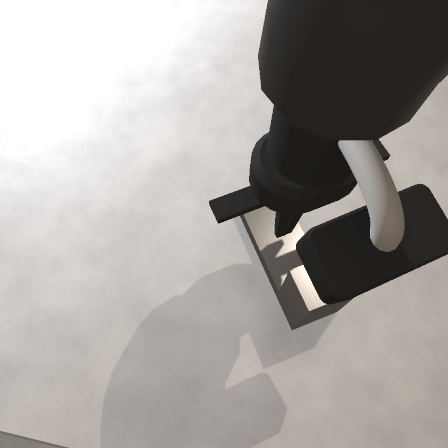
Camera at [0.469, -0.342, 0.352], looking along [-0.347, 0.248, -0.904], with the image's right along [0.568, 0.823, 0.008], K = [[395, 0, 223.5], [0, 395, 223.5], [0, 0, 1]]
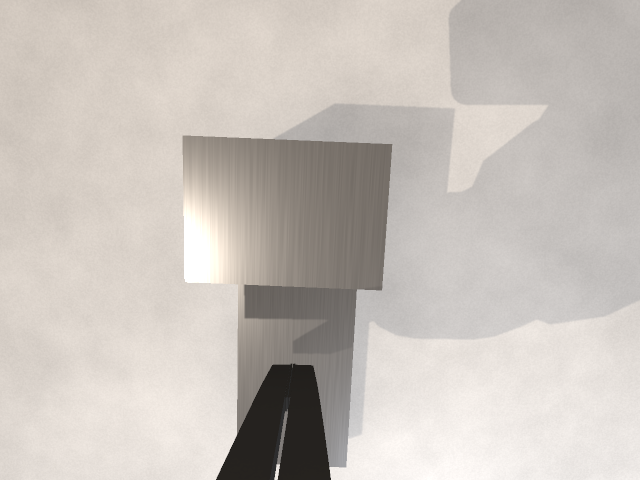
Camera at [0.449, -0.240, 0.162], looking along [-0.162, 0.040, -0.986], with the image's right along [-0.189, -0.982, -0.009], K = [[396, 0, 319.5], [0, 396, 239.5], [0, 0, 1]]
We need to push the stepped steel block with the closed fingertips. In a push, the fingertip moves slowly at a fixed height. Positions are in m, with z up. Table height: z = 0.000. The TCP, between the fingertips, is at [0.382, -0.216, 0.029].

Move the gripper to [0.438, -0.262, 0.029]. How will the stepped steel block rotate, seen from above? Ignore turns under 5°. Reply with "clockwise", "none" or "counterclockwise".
counterclockwise
